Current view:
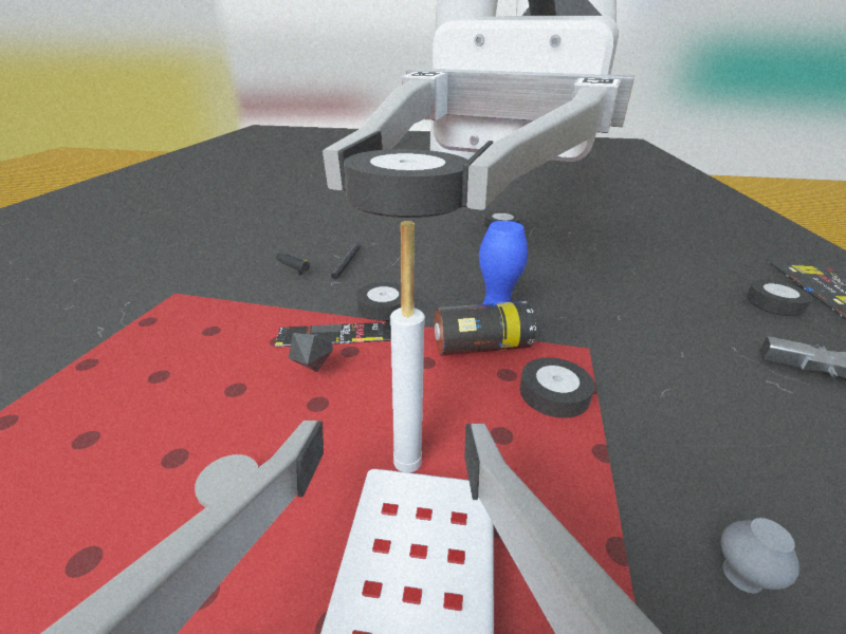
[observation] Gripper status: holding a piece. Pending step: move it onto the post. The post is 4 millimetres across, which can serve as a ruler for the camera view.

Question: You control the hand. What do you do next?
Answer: It's lined up and straight, so guide it straight on.

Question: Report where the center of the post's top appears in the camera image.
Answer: (407, 222)

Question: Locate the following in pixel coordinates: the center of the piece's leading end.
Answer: (407, 199)

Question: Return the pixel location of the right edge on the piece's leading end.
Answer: (468, 199)

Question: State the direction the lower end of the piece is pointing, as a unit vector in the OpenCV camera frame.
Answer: [-0.02, 0.86, 0.52]

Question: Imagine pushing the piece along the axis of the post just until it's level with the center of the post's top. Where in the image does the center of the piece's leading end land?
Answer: (407, 222)

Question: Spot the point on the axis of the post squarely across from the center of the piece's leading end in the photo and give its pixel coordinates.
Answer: (407, 199)
